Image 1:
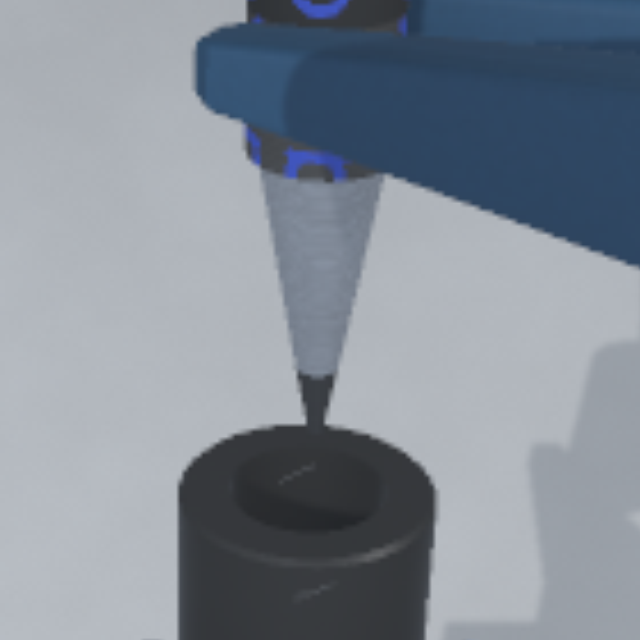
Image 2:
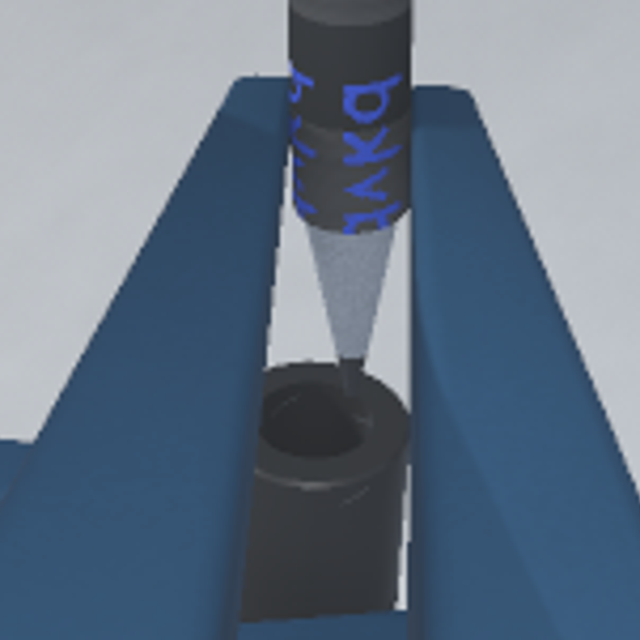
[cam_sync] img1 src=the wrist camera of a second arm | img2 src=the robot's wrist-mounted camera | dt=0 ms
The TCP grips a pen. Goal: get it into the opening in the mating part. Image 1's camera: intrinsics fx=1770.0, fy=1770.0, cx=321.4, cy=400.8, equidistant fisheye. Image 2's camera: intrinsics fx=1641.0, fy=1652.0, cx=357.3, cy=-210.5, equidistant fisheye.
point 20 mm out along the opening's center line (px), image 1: [318, 229]
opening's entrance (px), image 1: [307, 488]
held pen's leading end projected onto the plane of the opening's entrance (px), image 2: [351, 413]
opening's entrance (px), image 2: [313, 419]
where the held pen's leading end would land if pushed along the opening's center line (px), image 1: [313, 460]
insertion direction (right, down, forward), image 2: [-0.04, 0.94, 0.33]
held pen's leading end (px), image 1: [315, 431]
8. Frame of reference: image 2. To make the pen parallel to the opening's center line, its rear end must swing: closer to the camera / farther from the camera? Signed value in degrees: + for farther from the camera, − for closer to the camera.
0
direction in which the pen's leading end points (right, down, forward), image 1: [-0.03, 0.85, 0.53]
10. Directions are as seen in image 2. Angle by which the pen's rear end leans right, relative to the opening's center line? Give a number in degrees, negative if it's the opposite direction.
-2
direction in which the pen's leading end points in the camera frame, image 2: [0.00, 0.94, 0.33]
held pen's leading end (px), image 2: [351, 393]
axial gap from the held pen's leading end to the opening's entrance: 2.5 mm
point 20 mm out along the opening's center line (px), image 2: [318, 248]
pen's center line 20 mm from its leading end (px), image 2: [351, 219]
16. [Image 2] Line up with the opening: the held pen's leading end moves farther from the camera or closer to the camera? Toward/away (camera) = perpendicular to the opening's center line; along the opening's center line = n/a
closer
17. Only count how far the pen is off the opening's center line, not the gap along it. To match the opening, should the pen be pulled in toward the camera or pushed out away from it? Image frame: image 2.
Pulled in
